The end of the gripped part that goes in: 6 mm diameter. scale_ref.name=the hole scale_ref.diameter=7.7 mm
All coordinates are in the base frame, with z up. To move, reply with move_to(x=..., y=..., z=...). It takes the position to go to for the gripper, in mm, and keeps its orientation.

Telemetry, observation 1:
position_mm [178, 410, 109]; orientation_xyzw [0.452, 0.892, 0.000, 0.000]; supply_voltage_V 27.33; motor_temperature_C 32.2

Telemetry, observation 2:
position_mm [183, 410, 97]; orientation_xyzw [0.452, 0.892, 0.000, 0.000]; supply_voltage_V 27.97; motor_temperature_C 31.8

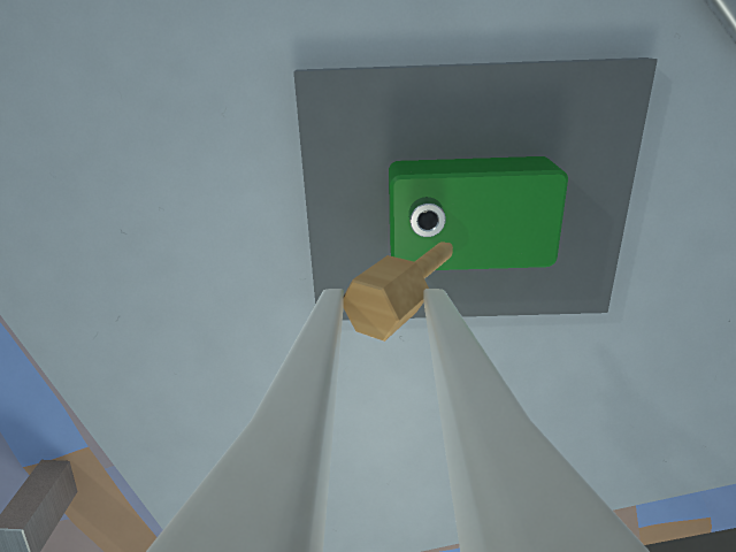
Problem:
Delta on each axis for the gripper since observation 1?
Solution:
[5, 0, -12]

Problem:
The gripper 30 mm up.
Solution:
move_to(x=183, y=410, z=127)
